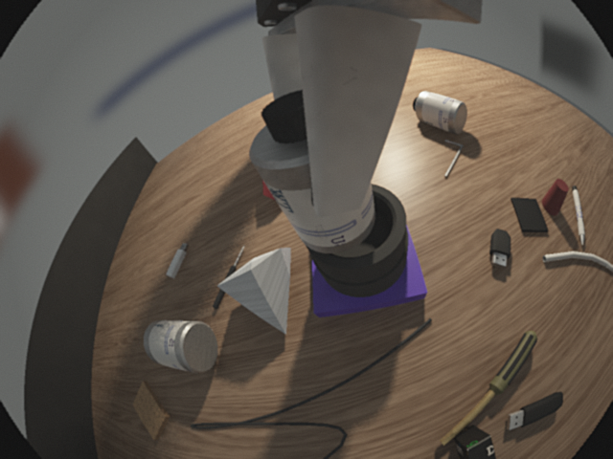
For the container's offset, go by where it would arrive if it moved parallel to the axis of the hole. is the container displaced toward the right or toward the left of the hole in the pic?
toward the left
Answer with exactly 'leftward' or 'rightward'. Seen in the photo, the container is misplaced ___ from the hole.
leftward
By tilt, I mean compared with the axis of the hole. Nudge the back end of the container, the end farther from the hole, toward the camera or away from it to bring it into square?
Away from it
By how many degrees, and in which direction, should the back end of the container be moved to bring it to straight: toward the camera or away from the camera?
2.0°, away from the camera
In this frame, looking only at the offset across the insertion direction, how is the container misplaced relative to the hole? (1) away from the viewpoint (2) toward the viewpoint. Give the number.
2
